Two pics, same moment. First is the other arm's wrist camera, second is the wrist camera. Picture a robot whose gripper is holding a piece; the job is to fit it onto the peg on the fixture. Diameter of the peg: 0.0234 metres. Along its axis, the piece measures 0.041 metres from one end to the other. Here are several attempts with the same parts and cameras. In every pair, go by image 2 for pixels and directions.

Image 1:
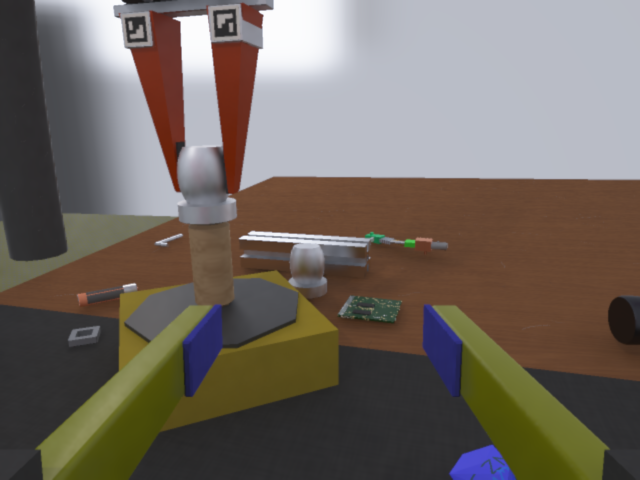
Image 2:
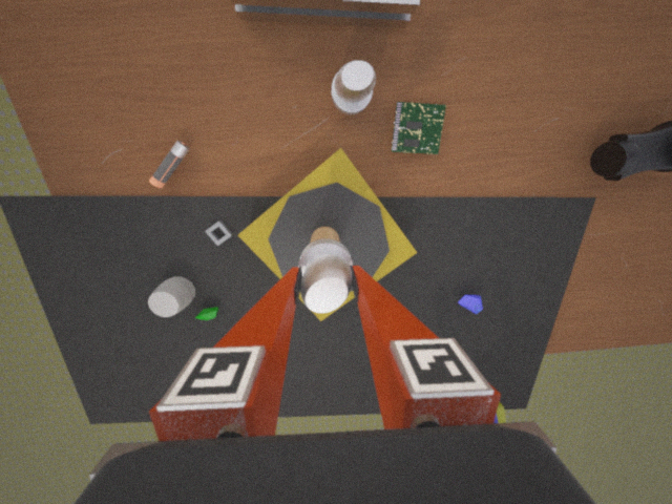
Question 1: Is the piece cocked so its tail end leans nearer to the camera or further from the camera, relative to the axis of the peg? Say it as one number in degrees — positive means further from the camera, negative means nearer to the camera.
0
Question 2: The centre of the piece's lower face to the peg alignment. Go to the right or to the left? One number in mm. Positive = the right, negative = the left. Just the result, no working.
0.0
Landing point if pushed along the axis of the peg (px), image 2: (325, 262)
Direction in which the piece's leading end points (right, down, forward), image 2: [-0.04, -0.31, 0.95]

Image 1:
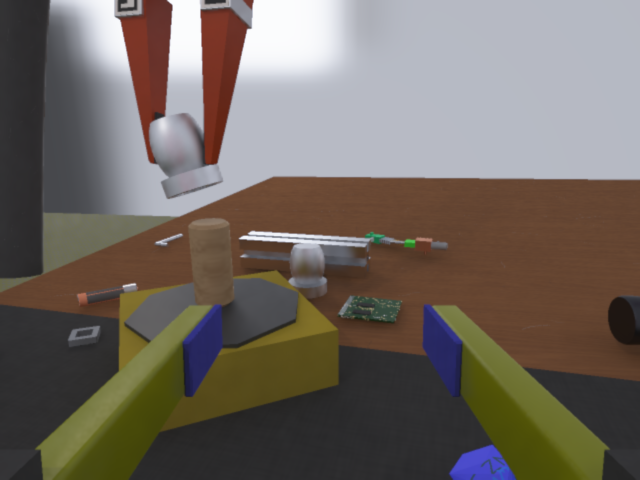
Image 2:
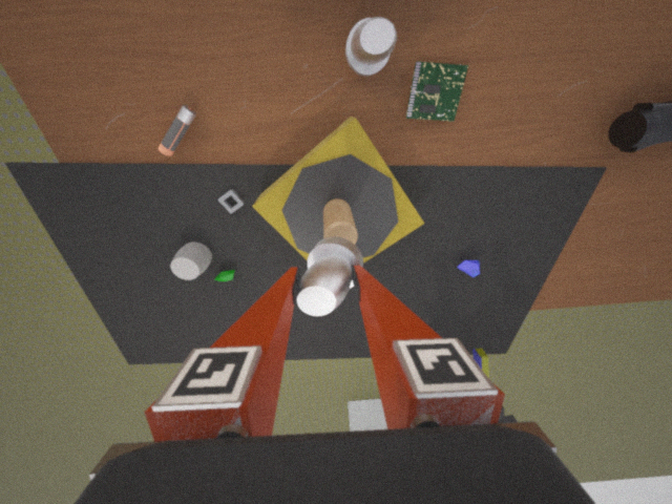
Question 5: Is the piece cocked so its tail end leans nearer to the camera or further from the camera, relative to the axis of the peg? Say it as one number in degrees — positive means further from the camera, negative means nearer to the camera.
-4
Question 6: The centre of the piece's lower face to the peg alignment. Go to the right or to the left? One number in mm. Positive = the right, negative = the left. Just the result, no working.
4.0
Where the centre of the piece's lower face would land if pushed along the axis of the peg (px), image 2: (336, 245)
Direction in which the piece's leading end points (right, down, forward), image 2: [0.27, -0.45, 0.85]

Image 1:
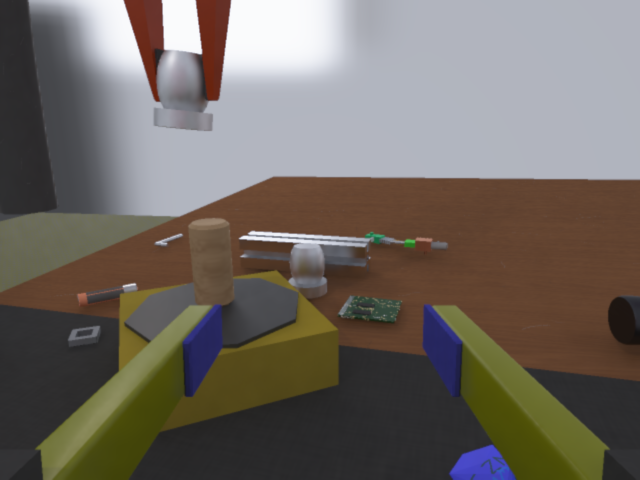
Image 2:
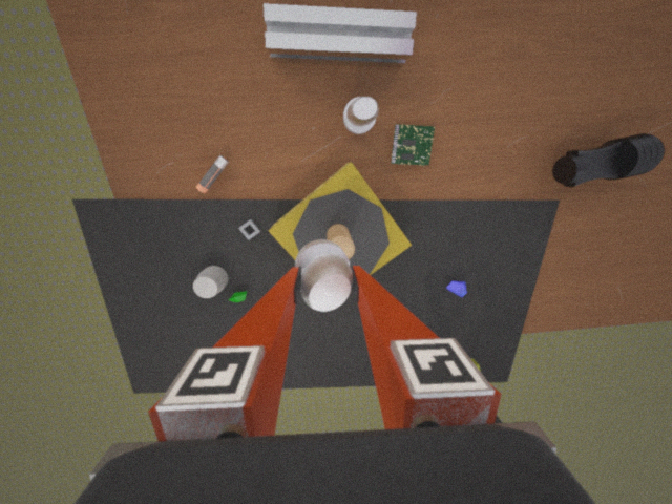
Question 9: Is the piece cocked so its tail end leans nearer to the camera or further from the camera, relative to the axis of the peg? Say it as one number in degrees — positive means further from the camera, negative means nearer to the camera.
-2
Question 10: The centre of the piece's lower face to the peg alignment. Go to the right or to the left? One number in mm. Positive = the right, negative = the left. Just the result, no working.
15.5
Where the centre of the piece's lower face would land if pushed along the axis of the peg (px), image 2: (321, 240)
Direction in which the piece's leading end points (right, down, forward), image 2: [-0.15, -0.26, 0.95]

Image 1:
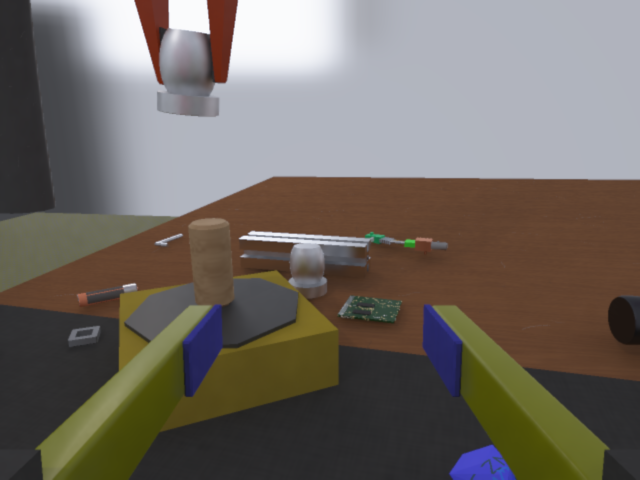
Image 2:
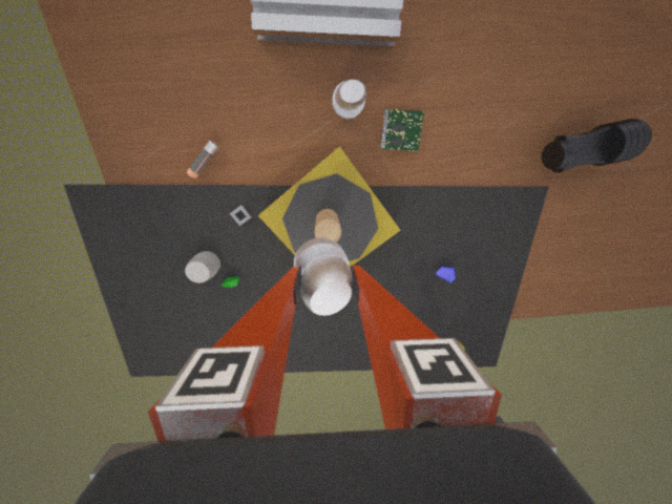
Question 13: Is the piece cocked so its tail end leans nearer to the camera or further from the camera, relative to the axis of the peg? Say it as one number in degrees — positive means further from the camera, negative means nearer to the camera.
2
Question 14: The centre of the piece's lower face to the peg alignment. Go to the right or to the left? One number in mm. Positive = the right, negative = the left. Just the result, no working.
6.3
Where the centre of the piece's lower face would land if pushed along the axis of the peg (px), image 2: (320, 233)
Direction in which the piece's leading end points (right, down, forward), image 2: [-0.18, -0.37, 0.91]

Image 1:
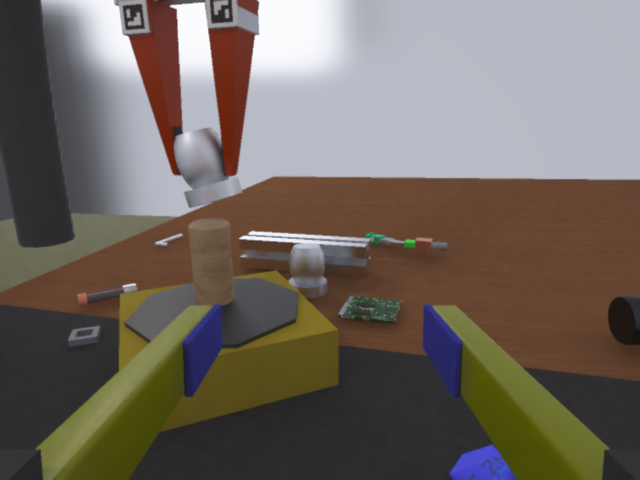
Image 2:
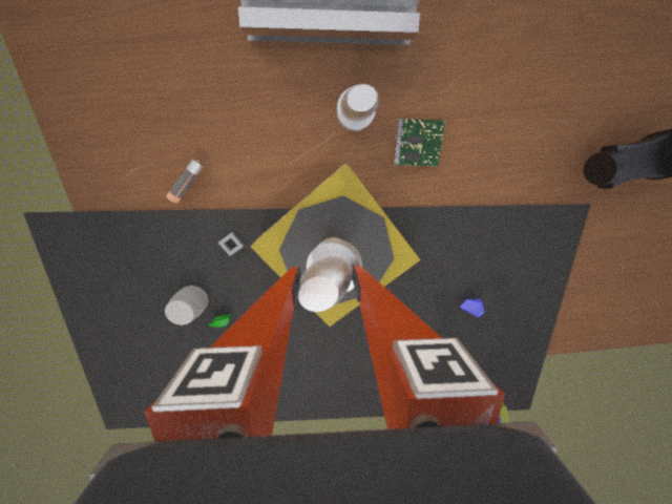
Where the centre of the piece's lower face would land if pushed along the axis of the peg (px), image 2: (335, 257)
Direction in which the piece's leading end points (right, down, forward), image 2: [0.22, -0.30, 0.93]
